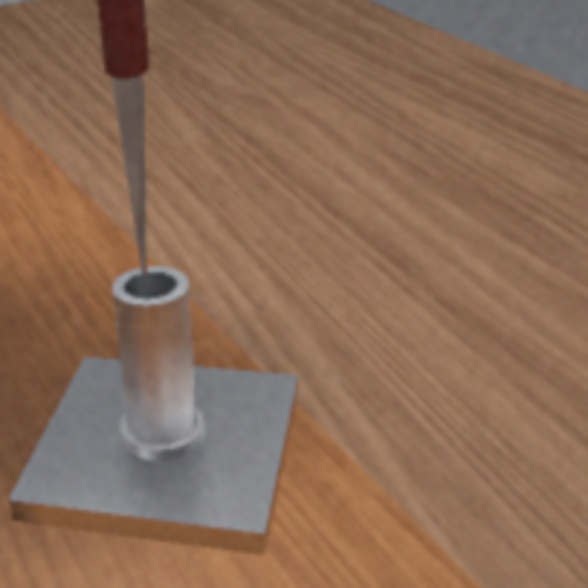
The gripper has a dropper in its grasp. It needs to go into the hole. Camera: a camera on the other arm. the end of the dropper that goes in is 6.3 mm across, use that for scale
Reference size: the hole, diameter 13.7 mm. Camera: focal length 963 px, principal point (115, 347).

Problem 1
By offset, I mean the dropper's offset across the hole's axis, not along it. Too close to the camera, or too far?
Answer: Too close.
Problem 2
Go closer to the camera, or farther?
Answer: Farther.
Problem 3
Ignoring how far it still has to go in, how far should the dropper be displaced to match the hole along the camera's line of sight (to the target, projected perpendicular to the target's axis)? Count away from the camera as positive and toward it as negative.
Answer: +30.1 mm
